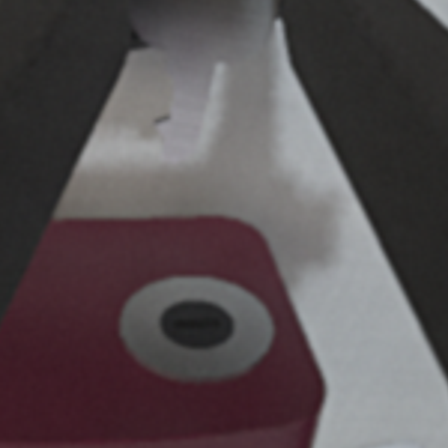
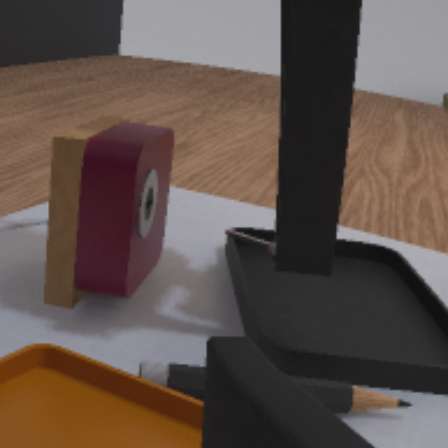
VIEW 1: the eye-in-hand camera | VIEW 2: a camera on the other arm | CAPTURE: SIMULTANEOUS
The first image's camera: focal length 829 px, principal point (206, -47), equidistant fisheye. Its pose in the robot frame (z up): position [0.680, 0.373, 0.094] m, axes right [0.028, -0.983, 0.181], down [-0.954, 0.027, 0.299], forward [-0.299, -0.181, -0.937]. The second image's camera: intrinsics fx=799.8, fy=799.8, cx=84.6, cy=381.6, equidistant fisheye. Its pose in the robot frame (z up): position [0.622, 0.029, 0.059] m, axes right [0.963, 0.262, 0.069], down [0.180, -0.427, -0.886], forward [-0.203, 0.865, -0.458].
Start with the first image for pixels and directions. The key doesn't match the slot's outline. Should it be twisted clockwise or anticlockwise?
anticlockwise

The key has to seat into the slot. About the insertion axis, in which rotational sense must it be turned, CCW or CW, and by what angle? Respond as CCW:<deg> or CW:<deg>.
CCW:10

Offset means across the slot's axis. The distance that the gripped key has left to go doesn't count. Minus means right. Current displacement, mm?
7 mm

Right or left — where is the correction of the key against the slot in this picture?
Right

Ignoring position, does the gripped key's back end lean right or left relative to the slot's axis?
right

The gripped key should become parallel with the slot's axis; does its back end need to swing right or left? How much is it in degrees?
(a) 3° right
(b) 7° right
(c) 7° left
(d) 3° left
c

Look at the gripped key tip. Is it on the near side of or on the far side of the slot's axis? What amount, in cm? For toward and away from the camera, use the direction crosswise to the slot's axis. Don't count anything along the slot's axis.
0.7 cm to the far side

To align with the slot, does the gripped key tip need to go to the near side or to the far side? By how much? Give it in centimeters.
0.7 cm to the near side

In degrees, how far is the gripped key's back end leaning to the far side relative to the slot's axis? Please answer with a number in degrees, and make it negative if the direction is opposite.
8

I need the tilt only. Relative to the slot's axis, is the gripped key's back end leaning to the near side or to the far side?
far side
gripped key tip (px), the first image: (169, 160)
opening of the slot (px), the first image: (197, 323)
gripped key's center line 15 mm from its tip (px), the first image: (186, 82)
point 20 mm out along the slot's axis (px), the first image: (205, 242)
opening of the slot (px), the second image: (149, 203)
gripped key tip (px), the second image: (226, 231)
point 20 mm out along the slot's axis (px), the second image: (195, 211)
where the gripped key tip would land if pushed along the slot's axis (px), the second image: (150, 218)
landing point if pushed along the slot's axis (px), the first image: (160, 298)

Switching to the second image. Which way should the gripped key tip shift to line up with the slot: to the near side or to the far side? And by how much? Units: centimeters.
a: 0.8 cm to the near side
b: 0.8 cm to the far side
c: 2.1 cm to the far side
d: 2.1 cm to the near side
a

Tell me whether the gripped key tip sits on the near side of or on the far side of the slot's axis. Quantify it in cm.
0.8 cm to the far side
